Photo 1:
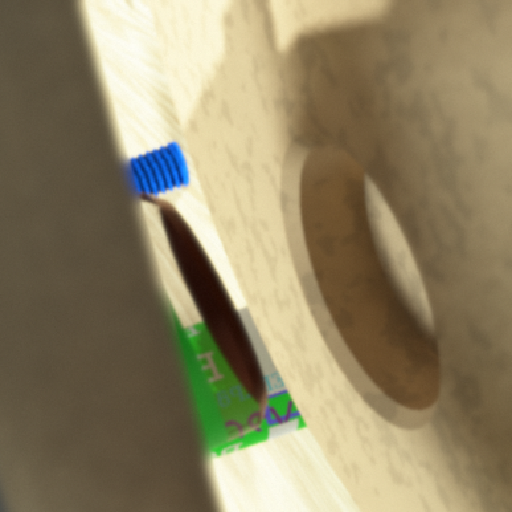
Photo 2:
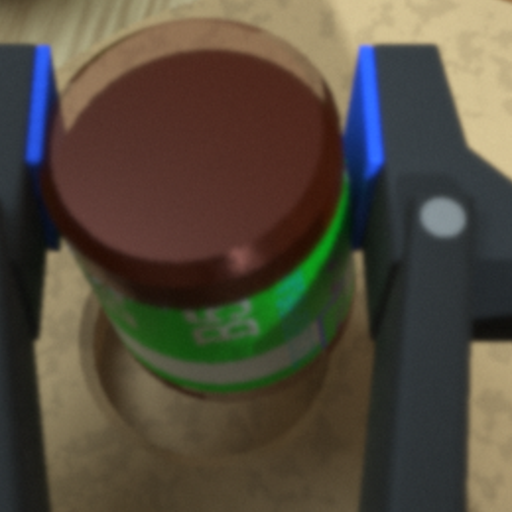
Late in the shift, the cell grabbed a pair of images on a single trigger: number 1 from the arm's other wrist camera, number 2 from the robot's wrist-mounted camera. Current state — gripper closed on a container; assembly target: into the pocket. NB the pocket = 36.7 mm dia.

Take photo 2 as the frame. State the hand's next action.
Swing the container's rear end 7 degrees to the right, pivoting on its leading end. Move the container 4 mm to the left. Then guide it straight in.

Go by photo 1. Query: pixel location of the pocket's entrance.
[348, 282]

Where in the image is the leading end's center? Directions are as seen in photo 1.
[210, 302]

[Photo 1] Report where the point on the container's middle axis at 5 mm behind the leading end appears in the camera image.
[176, 319]

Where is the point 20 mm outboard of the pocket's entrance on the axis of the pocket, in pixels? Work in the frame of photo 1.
[203, 332]

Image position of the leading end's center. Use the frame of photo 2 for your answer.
[234, 288]

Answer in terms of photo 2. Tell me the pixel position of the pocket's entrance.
[211, 333]

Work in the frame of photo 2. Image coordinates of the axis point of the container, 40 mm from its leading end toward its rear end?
[189, 149]

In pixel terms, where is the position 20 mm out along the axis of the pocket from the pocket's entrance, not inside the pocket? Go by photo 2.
[207, 282]

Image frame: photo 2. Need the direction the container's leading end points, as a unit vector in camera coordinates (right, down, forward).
[0.15, 0.49, 0.86]

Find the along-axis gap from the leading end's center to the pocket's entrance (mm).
18 mm

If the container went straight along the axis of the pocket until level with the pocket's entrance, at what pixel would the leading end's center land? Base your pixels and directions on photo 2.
[235, 333]

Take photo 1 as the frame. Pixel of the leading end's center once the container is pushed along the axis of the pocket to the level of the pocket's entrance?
[342, 256]

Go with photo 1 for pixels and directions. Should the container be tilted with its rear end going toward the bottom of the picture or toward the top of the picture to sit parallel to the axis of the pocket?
up

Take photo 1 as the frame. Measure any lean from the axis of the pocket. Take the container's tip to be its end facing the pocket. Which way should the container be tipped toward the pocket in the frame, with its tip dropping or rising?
dropping

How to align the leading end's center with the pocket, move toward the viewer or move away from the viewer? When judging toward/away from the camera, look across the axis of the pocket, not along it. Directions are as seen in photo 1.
away
